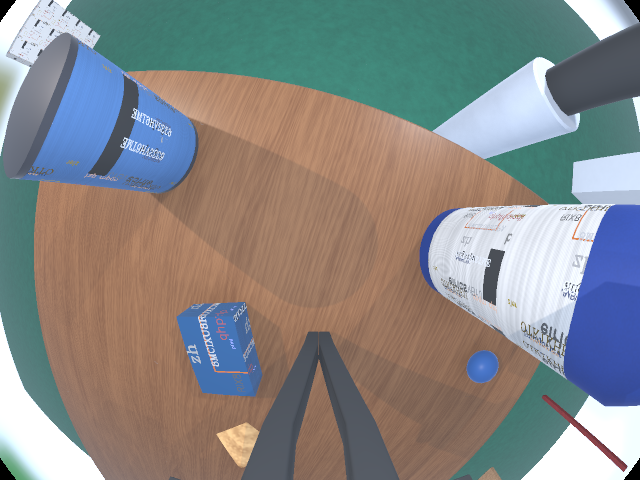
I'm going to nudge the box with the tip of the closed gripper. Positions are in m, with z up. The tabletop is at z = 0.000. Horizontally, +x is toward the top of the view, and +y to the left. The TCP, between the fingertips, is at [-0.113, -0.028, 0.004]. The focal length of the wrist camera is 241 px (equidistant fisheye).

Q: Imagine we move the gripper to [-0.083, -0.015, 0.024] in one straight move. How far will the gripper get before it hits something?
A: All the way
